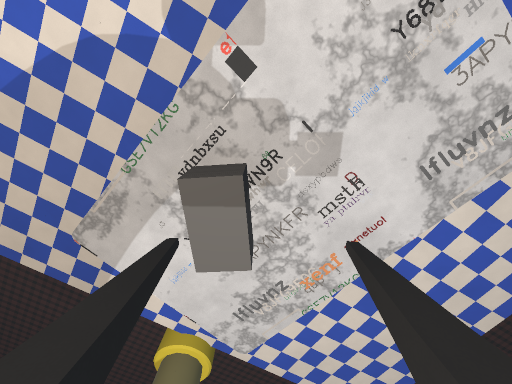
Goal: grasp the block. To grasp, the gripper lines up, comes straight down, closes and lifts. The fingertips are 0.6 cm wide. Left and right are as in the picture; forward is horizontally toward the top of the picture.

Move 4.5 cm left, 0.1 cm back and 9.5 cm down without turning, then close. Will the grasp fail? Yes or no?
No

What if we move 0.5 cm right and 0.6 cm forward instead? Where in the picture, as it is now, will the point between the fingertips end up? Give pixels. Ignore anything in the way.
(269, 235)

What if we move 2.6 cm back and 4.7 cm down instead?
(261, 238)

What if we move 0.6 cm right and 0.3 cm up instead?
(271, 245)

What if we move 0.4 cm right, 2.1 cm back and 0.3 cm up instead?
(267, 273)
